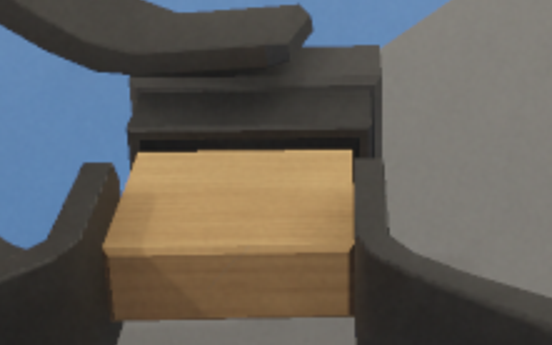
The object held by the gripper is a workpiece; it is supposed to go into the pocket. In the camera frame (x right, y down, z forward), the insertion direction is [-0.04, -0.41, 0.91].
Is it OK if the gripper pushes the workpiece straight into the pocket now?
Yes. It's lined up and straight, so guide it straight in.
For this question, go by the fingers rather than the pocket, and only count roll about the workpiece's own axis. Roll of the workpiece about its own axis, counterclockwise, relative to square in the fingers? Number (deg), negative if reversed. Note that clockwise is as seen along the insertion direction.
0
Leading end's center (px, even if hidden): (247, 181)
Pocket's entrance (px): (251, 176)
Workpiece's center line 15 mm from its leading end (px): (237, 246)
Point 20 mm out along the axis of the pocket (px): (237, 260)
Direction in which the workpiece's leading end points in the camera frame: [-0.04, -0.42, 0.91]
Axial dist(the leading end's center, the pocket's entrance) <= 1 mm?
No
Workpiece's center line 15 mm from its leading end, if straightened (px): (236, 245)
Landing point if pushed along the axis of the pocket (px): (249, 171)
